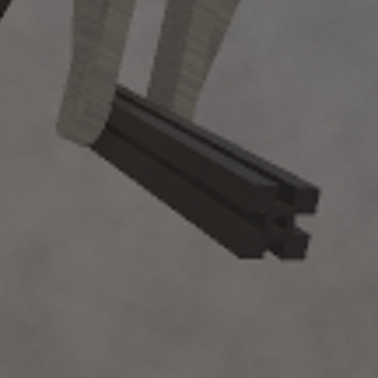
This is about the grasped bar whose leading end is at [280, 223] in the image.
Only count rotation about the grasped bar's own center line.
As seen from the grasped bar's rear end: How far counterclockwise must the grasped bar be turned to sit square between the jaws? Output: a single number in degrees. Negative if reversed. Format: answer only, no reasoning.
19
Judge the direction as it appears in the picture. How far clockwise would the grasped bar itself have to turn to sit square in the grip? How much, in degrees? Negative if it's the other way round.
19
